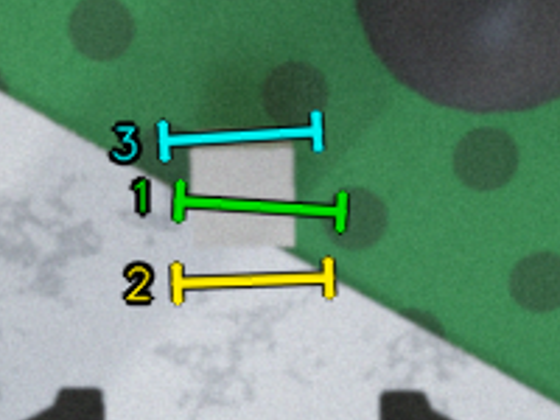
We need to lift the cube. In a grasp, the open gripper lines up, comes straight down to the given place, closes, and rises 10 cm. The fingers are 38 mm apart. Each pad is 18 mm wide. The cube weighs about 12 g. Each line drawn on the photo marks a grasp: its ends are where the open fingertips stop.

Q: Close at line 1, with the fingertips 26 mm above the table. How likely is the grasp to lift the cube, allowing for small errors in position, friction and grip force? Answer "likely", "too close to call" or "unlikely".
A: unlikely
